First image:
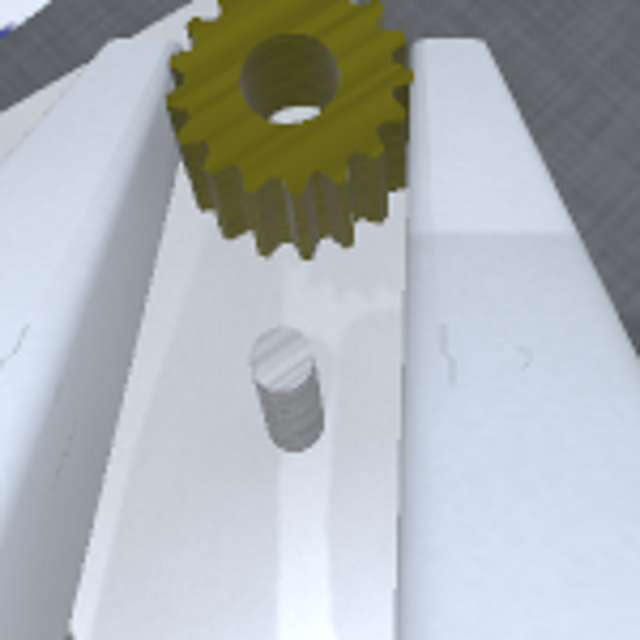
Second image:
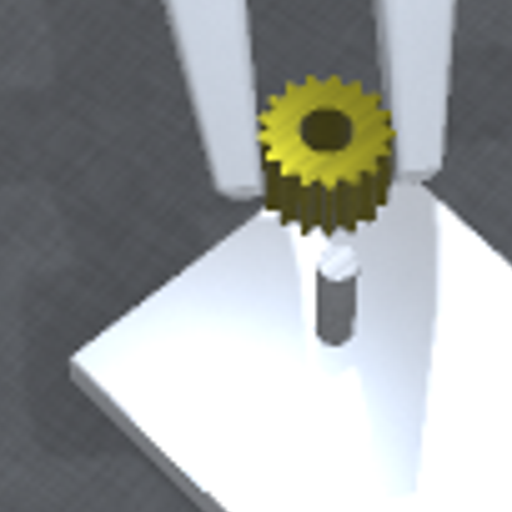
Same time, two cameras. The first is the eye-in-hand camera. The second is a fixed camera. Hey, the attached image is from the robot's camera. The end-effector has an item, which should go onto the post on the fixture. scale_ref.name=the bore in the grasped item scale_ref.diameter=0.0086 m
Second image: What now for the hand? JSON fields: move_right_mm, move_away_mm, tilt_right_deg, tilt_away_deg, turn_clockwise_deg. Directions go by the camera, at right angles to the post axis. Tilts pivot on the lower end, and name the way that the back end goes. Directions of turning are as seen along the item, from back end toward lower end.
{"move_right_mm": 2.8, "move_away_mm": 7.7, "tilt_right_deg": 0, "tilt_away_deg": -1, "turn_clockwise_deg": 0}
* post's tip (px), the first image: (282, 358)
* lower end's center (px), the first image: (300, 148)
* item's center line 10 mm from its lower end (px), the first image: (292, 100)
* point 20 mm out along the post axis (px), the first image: (267, 291)
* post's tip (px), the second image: (338, 262)
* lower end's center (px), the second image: (324, 181)
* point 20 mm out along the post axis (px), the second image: (341, 200)
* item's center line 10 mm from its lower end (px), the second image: (325, 146)
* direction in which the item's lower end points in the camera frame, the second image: [-0.05, 0.51, 0.86]
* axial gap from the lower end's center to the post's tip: 37.5 mm
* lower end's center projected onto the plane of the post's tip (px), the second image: (319, 300)
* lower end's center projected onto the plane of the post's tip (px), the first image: (321, 295)
